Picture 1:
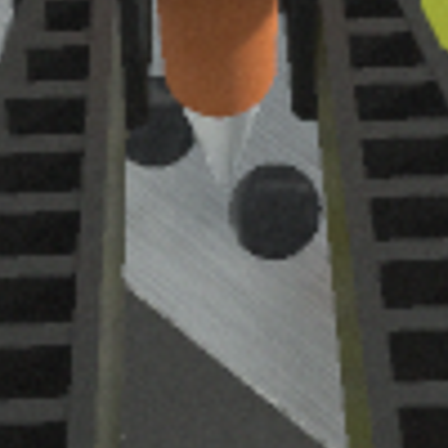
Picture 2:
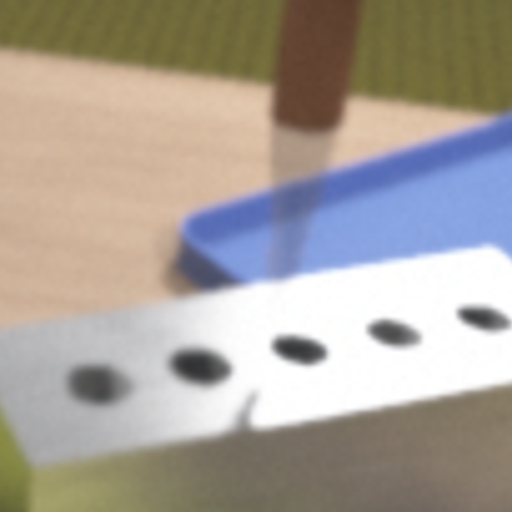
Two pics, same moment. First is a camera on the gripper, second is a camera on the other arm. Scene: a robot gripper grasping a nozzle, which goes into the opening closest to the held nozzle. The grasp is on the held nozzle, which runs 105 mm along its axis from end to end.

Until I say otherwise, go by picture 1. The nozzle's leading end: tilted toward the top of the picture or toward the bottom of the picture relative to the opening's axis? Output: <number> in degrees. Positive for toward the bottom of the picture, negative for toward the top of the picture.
5
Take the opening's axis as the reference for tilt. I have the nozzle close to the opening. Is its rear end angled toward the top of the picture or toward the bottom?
Top
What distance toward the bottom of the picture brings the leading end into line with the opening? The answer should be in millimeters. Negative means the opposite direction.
3.3
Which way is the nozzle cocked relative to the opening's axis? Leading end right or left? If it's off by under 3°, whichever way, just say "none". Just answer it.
Left
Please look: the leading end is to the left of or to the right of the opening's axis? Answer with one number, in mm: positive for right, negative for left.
-5.6
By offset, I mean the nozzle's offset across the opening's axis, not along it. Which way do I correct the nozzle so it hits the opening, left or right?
right
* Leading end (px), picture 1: (223, 175)
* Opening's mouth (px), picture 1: (274, 210)
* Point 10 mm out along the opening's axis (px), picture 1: (262, 193)
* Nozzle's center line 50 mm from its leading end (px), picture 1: (217, 21)
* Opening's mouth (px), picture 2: (299, 349)
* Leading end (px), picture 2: (274, 331)
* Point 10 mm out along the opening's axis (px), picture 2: (308, 303)
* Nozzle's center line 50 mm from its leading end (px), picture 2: (316, 49)
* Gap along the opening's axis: 5.7 mm
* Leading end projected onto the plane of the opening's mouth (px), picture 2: (269, 357)
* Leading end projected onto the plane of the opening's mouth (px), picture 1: (231, 186)
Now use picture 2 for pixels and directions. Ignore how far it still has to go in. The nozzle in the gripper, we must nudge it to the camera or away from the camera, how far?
Away from the camera, 4.2 mm.
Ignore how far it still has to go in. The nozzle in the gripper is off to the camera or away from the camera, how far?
To the camera, 4.2 mm.
